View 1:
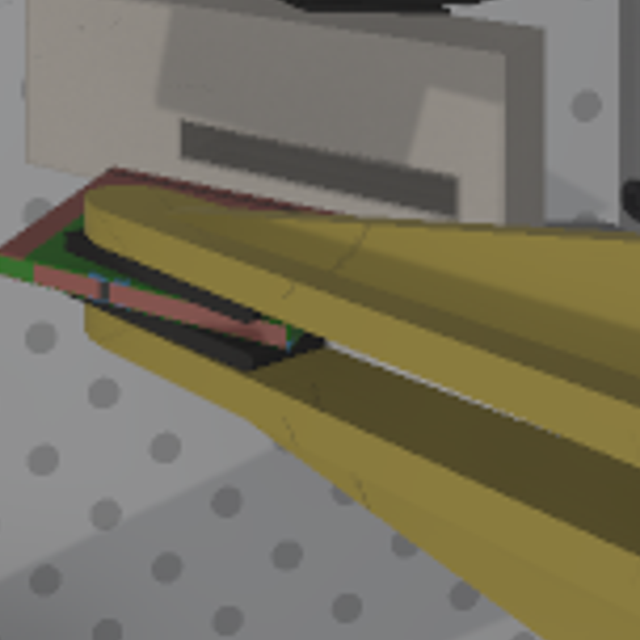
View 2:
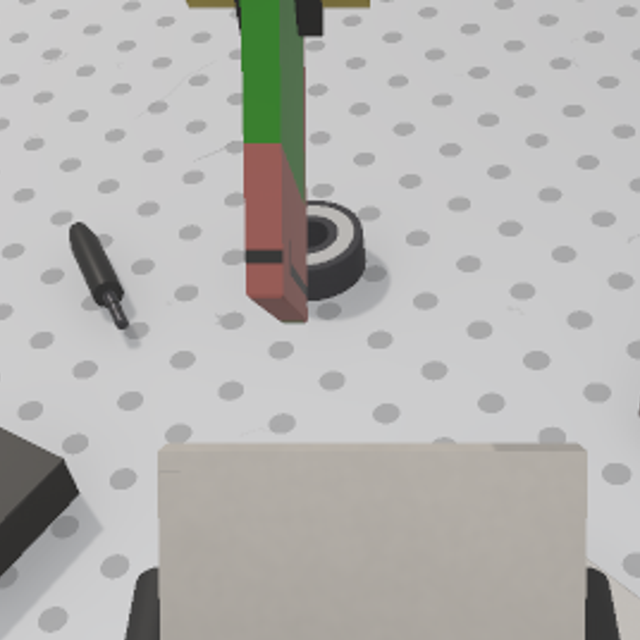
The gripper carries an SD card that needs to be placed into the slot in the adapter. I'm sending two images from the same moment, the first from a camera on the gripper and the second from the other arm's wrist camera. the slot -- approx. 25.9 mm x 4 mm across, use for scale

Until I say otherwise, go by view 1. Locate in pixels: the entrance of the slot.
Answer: [310, 167]
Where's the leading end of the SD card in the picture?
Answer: [237, 201]
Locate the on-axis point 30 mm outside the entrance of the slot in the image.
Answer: [196, 241]
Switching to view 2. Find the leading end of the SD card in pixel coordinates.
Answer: [281, 313]
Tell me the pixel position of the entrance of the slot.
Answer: [312, 452]
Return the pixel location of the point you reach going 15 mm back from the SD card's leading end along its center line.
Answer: [278, 76]
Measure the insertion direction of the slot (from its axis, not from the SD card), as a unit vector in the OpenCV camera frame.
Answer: [0.00, 1.00, 0.08]
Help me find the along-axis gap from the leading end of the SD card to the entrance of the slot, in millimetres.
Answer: 9 mm
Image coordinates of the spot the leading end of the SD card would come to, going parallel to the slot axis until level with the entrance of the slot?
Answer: [282, 454]
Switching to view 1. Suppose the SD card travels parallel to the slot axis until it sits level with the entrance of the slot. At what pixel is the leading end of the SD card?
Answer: [271, 180]
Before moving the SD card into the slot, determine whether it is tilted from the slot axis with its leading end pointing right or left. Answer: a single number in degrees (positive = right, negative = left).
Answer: -5
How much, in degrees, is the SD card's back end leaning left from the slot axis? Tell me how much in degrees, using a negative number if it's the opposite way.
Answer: -5
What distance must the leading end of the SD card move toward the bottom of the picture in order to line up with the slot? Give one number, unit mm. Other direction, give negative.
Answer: -2
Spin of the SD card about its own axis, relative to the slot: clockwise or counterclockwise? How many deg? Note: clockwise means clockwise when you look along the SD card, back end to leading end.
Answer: 0°
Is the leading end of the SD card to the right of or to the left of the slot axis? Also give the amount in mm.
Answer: Left, 4 mm
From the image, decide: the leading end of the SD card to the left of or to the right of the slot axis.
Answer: Left
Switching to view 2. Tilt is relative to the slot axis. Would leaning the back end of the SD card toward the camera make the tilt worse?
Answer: Yes
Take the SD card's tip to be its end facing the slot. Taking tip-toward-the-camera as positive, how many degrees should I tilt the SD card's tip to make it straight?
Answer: 5 degrees
